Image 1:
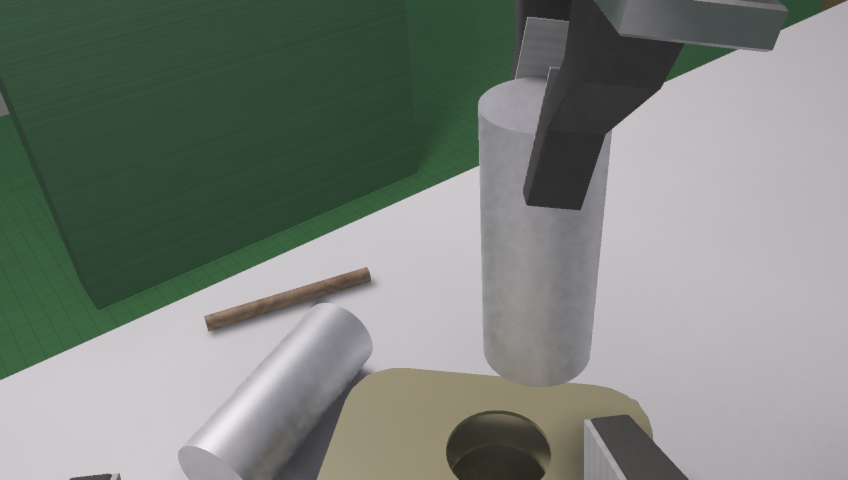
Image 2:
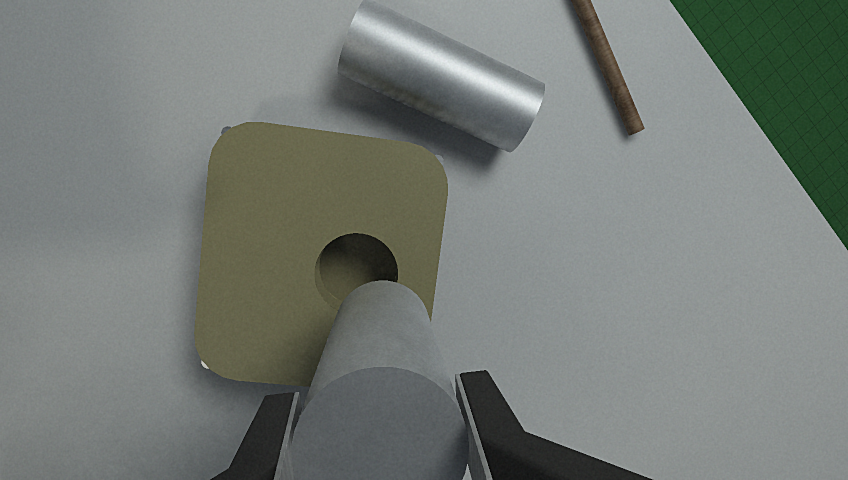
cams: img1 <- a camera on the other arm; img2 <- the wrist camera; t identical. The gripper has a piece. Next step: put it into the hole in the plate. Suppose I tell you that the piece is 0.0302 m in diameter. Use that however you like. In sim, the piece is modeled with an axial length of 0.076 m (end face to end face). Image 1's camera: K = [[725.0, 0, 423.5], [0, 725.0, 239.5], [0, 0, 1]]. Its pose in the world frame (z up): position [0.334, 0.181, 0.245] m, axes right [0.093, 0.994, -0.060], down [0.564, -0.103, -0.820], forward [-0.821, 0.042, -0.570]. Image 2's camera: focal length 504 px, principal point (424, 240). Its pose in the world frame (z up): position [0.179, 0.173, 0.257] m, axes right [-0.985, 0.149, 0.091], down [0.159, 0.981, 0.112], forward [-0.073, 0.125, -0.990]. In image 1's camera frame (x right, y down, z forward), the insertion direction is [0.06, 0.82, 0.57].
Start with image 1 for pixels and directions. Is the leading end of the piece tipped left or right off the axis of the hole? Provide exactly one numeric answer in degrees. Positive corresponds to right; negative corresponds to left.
0
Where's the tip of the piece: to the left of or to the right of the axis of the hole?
right
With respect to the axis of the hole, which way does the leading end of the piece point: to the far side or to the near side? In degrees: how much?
far side, 1 degree
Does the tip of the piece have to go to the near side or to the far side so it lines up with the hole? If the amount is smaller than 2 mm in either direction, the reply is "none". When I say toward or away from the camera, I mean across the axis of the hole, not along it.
near side
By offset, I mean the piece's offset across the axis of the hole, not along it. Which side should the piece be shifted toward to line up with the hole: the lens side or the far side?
the lens side
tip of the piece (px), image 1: (536, 347)
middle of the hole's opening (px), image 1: (498, 450)
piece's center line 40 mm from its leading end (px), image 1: (540, 232)
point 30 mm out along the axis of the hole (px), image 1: (498, 379)
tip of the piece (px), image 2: (382, 327)
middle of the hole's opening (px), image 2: (356, 274)
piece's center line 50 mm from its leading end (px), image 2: (381, 391)
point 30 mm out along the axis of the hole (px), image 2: (352, 291)
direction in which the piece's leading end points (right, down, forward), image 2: [-0.08, -0.11, 0.99]
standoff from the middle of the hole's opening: 33.1 mm
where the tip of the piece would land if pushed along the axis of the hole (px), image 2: (381, 302)
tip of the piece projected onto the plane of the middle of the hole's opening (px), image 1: (533, 426)
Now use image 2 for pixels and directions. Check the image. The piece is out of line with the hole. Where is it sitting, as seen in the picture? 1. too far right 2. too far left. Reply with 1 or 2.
1
